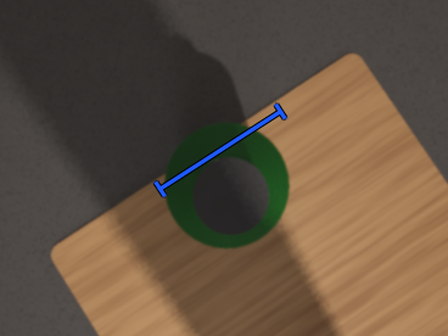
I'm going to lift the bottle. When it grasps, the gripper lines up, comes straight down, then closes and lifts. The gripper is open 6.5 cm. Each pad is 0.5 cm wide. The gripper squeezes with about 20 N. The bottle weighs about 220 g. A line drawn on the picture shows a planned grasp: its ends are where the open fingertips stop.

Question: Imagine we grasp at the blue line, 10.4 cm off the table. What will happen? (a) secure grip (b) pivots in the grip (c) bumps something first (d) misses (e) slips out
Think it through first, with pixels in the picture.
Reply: Open fingertips: (160, 189) and (280, 111)
Way in: clear.
The fingers overlap it by 2.4 cm from their tips.
They meet a corner or a slope.
That's too steep for friction to hold.
Answer: e
